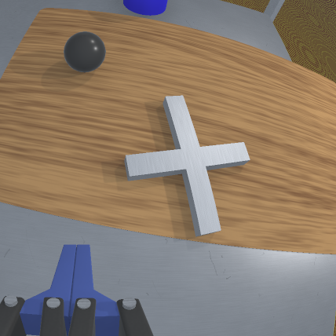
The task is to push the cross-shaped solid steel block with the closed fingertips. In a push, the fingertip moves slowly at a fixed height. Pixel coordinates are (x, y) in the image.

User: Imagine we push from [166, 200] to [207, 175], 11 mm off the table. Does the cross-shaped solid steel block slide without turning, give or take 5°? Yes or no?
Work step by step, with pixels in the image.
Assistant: In the image, it goes mostly right.
The center of mass is at [191, 160].
The push's line passes below the center of mass.
Pushing right, below the center of mass, turns it counterclockwise.
Answer: No
